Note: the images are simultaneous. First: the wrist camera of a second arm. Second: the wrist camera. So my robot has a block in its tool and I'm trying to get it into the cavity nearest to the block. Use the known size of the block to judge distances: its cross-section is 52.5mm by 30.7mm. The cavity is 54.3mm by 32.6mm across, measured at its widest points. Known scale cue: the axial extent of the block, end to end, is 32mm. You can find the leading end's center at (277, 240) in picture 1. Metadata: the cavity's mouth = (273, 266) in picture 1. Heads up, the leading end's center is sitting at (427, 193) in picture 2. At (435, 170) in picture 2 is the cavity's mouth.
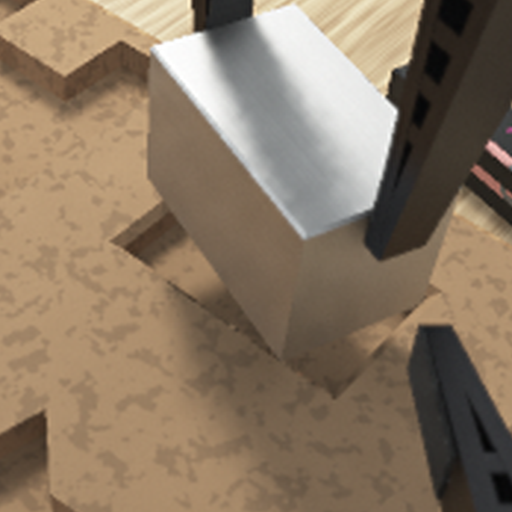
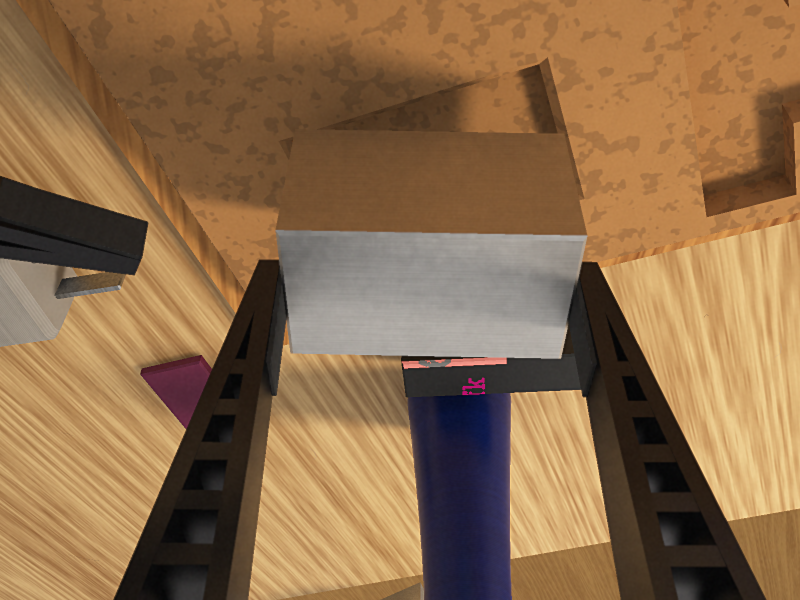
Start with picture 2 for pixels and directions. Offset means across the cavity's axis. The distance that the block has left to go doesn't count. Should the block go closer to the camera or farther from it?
Farther
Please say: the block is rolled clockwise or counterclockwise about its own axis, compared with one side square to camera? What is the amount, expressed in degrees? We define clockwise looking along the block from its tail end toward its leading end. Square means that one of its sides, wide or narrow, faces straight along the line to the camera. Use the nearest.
Clockwise, 2.4°
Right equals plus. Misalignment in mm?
-1.9 mm
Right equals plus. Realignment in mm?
1.9 mm
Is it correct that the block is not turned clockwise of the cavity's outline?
No
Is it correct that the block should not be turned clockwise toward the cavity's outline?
Yes
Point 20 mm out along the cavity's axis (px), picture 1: (285, 194)
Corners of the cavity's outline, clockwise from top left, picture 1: (122, 241), (223, 163), (429, 291), (332, 387)
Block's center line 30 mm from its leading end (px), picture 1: (297, 118)
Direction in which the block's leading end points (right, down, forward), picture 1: [-0.02, 0.60, 0.80]
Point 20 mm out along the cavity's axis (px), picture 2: (436, 228)
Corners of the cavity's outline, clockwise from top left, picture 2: (290, 146), (540, 68), (573, 194), (349, 254)
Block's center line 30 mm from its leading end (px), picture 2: (428, 292)
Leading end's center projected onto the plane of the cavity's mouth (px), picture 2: (426, 164)
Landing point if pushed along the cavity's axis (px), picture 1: (272, 275)
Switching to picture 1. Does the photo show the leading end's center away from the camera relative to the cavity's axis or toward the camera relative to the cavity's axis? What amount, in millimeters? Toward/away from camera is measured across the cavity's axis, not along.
Toward, 2.5 mm
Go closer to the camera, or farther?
Farther.
